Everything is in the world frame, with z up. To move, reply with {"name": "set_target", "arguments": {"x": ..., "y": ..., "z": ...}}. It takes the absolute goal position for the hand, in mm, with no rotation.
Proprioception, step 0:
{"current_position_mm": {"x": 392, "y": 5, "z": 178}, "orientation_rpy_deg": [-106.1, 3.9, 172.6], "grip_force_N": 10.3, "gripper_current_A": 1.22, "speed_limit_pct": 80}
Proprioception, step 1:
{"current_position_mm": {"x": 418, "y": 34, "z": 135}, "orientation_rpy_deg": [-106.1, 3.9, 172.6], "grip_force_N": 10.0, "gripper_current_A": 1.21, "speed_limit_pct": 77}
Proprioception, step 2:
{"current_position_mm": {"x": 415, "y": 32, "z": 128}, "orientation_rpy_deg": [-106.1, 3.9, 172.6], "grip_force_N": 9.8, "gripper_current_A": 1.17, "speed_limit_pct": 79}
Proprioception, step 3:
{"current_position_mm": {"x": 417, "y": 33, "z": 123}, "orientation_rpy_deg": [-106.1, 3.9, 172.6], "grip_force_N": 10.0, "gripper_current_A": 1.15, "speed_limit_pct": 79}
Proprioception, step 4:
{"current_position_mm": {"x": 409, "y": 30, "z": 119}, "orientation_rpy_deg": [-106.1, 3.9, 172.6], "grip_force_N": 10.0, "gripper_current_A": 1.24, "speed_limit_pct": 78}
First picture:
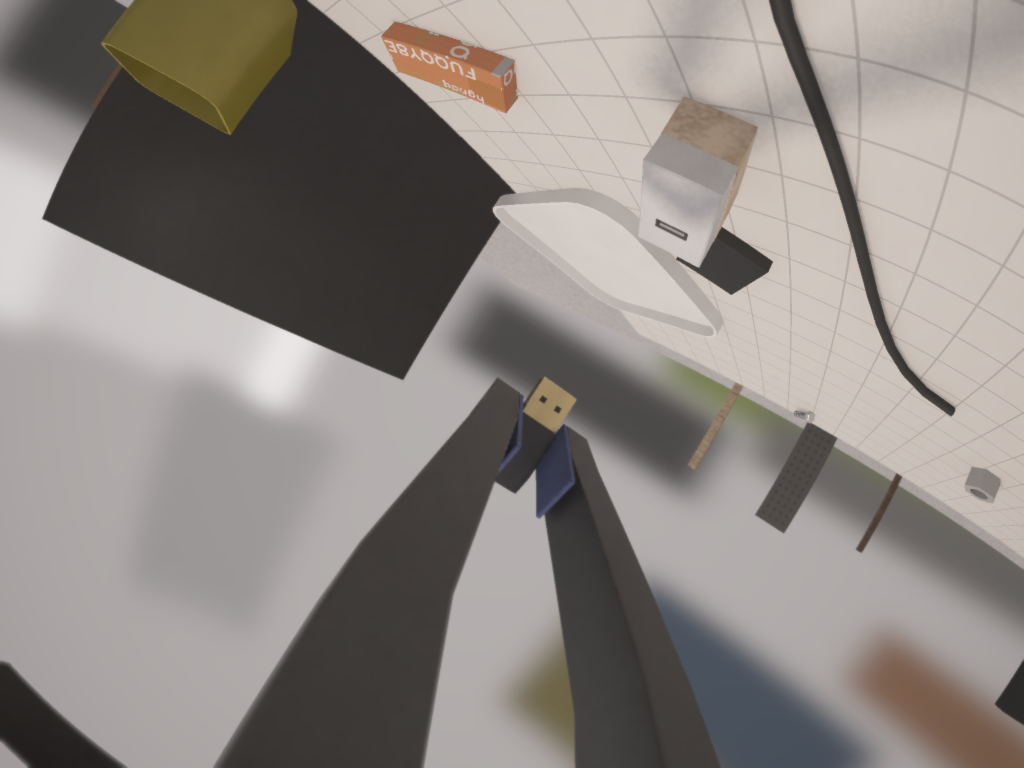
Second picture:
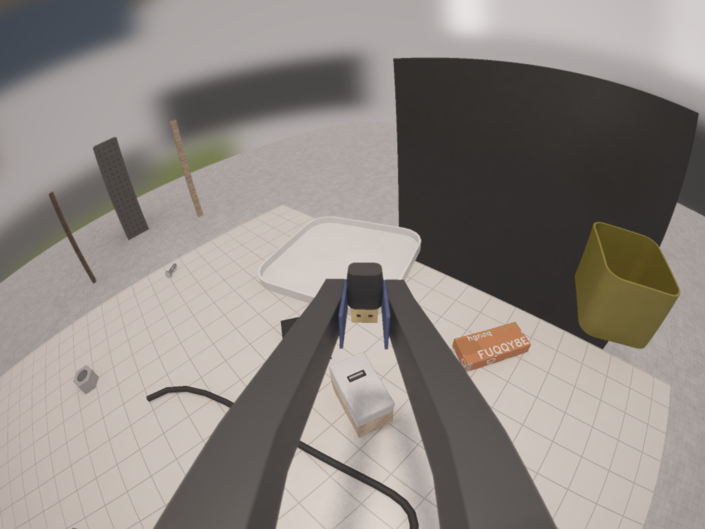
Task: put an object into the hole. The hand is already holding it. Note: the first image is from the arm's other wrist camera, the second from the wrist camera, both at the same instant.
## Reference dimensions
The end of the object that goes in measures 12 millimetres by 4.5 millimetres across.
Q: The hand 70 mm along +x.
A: {"name": "set_target", "arguments": {"x": 479, "y": 30, "z": 119}}
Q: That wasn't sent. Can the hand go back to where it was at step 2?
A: {"name": "set_target", "arguments": {"x": 415, "y": 32, "z": 128}}
